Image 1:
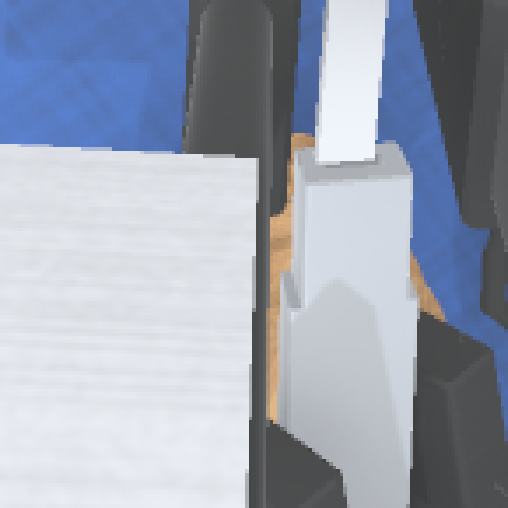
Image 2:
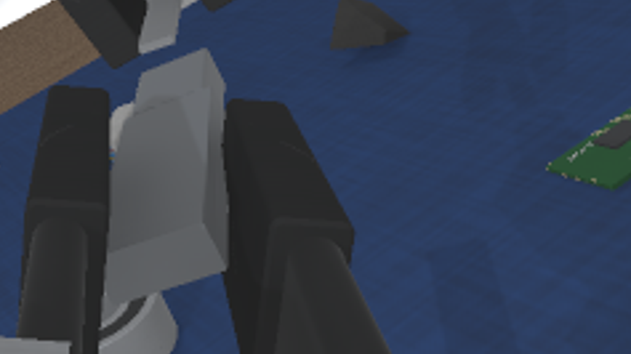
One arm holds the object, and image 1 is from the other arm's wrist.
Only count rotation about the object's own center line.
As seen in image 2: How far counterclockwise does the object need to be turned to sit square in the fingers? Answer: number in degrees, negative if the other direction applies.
-31
